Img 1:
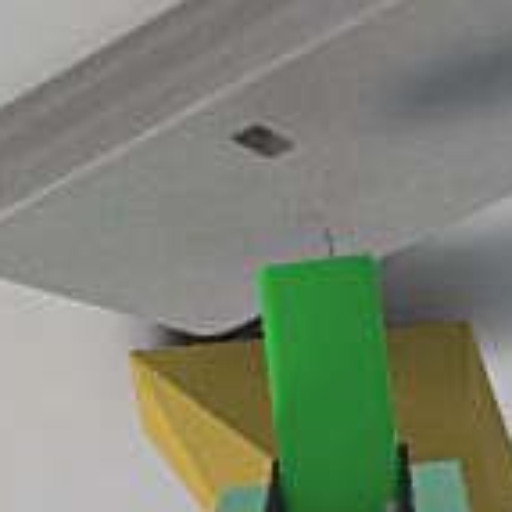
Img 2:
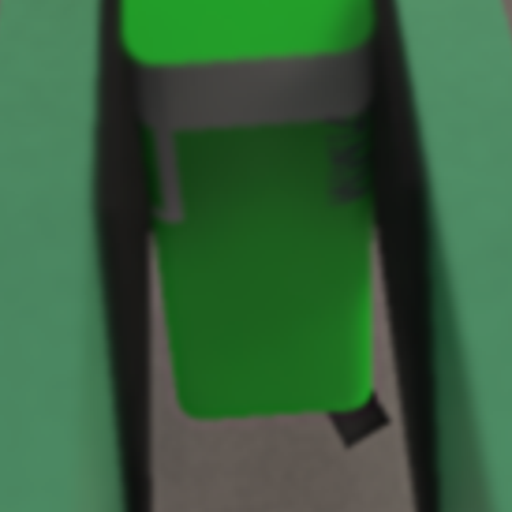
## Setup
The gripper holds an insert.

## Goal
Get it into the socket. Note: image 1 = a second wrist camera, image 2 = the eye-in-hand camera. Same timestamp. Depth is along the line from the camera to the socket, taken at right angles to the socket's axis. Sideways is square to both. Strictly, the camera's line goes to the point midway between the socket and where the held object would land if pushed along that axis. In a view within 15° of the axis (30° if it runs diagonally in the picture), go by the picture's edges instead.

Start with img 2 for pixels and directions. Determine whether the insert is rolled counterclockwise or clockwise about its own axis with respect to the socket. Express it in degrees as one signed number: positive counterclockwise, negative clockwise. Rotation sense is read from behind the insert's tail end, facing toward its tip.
-23
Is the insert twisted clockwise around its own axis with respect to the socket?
Yes
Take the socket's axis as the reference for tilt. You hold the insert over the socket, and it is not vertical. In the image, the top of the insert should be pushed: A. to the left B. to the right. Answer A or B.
A
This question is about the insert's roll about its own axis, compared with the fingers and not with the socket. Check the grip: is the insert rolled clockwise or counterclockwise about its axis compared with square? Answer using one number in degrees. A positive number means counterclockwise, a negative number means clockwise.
0
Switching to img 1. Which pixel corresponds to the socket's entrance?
(263,142)
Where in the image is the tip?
(313,225)
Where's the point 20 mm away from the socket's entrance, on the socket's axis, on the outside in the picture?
(319,327)
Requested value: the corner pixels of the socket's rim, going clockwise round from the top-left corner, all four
(228,138), (256,123), (297,145), (270,159)
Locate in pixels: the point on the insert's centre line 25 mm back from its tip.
(343,476)
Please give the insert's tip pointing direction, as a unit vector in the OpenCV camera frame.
[-0.12, -0.99, 0.06]
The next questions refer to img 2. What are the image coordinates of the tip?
(270,343)
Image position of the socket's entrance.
(338,380)
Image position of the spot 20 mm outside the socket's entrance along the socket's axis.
(276,260)
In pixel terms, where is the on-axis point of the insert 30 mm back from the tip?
(252,84)
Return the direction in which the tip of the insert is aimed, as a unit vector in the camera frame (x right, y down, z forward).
[0.04, 0.65, 0.76]
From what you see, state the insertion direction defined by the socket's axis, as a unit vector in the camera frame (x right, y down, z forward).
[0.21, 0.58, 0.79]
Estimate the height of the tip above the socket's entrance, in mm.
10.2 mm
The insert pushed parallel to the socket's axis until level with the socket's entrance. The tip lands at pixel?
(302,400)
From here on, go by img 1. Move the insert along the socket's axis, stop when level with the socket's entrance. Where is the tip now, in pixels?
(285,130)
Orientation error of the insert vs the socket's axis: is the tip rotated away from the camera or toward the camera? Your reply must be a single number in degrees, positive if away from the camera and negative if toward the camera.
-4
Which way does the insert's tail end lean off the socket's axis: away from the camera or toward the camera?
Away
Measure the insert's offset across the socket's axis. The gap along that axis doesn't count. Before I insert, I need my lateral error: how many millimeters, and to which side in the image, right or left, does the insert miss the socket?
2.4 mm, right
